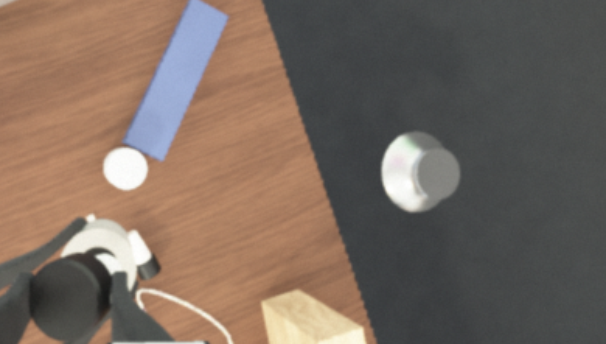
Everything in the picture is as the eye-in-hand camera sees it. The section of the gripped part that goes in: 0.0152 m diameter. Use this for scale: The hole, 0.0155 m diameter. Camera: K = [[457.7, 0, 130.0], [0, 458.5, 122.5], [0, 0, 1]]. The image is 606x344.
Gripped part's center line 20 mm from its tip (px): (87, 284)
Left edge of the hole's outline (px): (76, 268)
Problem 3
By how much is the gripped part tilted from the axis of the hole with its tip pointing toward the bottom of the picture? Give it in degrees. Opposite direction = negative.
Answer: 0
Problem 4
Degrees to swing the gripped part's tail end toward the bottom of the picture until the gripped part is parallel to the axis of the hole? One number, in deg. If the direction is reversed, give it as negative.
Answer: 0
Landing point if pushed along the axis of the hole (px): (105, 267)
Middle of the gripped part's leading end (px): (105, 272)
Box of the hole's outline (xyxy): [76, 246, 118, 290]
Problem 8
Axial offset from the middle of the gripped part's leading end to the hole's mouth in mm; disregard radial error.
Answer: Hard to tell when looking along the axis: about 3 to 22 mm. A side view would settle it.
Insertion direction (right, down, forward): [-0.04, 0.12, 0.99]
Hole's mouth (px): (97, 268)
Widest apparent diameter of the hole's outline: 44 px
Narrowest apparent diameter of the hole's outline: 42 px
